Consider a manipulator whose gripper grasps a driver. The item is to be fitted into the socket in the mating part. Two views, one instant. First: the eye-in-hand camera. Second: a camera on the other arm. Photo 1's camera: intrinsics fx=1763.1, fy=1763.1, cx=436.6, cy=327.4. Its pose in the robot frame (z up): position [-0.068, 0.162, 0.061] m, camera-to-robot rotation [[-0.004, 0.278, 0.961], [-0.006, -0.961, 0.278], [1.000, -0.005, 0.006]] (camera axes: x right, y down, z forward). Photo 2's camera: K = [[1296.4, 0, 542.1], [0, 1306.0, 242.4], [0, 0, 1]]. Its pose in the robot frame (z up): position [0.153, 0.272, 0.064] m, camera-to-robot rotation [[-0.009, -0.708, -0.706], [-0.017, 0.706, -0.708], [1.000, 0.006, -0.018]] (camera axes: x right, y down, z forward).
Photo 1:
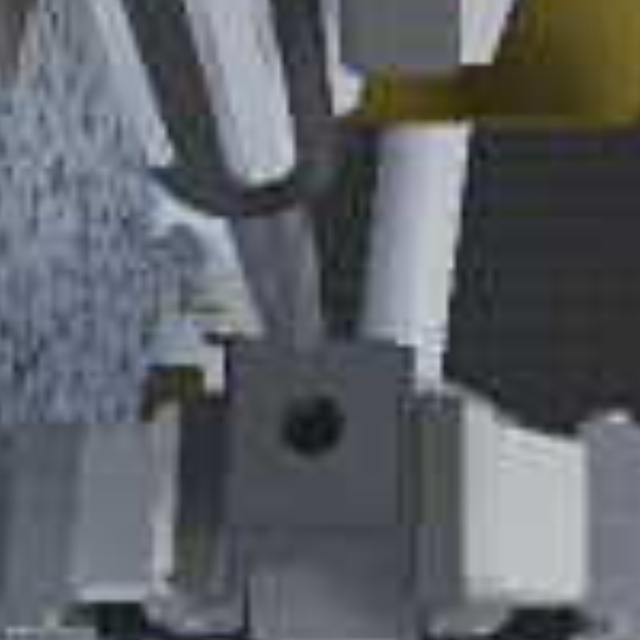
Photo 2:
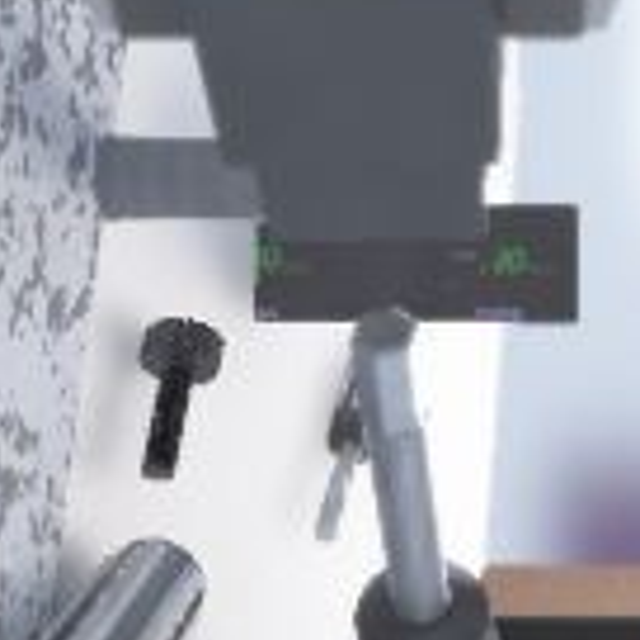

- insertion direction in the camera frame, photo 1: [-0.01, 0.28, 0.96]
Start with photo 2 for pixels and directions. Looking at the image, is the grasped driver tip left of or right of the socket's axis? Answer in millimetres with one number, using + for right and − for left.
-2
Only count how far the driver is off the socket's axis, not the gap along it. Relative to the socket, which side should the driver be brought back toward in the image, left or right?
Right
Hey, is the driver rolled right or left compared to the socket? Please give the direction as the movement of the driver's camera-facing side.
left
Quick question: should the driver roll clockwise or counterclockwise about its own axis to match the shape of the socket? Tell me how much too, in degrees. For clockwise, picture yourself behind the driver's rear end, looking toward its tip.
clockwise, 11°
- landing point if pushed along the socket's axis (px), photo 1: (302, 362)
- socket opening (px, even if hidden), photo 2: (388, 167)
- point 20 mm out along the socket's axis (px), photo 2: (410, 341)
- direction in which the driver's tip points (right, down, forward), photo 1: [0.00, 0.31, 0.95]
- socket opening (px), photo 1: (311, 422)
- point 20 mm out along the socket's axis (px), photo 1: (297, 365)
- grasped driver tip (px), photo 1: (293, 325)
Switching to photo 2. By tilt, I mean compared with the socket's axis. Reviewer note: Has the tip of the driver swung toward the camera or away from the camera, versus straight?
The tip has swung 2° away from the camera.
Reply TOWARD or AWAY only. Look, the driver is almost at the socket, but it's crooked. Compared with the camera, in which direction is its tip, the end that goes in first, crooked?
AWAY
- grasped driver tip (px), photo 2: (384, 329)
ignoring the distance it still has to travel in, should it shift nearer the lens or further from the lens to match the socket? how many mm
further from the lens, 5 mm
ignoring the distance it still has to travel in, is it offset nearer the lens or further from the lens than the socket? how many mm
nearer the lens, 5 mm
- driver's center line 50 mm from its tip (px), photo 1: (230, 56)
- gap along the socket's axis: 12 mm
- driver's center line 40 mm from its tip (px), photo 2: (420, 604)
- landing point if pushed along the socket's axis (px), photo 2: (367, 219)
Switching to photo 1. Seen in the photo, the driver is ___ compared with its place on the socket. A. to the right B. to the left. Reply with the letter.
B
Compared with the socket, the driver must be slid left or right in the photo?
Right
